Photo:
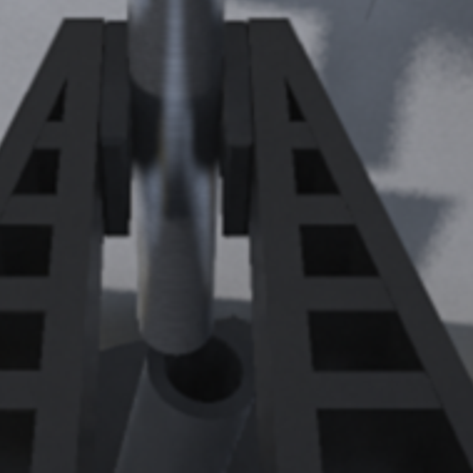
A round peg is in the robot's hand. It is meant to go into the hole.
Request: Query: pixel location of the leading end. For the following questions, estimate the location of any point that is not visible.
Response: [176, 322]

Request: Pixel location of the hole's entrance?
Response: [203, 367]

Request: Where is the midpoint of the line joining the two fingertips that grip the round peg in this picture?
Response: [176, 69]

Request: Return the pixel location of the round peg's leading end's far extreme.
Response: [185, 292]

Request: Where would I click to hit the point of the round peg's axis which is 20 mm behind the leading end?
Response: [176, 207]

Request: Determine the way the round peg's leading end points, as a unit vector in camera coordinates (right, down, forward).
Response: [0.00, 0.70, 0.71]

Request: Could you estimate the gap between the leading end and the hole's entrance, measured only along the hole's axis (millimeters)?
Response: 3

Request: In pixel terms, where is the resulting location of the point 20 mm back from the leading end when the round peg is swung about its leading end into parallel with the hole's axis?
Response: [209, 209]

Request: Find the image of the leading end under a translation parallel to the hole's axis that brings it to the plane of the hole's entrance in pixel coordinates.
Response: [171, 339]

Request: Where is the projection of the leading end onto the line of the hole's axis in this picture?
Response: [209, 350]

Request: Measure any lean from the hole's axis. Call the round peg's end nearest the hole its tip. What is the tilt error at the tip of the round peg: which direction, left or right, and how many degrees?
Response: Right, 9.2°

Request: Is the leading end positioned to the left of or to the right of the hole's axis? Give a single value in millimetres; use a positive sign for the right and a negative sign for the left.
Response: -4

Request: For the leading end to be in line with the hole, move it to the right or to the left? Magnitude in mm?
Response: 4 mm right

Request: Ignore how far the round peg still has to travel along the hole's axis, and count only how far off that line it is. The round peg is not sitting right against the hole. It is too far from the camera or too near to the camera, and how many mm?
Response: Too far from the camera, by 2 mm.

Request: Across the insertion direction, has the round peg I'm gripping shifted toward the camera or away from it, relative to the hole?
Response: It has shifted away from the camera.

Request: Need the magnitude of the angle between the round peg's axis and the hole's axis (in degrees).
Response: 9.5
